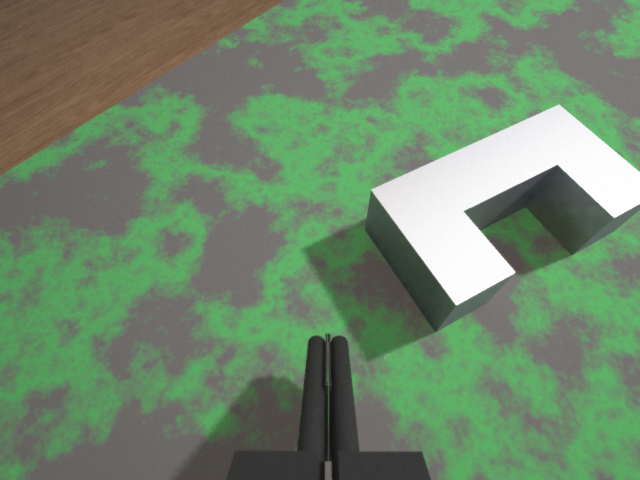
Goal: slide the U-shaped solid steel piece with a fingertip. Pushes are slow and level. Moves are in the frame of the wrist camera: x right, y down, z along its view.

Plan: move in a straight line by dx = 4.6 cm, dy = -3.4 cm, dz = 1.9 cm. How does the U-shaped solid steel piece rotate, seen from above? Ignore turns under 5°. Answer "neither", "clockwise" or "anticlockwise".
neither

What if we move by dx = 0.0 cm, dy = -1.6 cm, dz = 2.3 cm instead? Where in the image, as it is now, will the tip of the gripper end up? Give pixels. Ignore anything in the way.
(327, 305)

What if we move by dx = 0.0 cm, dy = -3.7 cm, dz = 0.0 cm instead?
(328, 251)

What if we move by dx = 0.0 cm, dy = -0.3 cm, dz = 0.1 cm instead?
(327, 355)

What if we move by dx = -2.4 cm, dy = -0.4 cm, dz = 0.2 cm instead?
(256, 350)
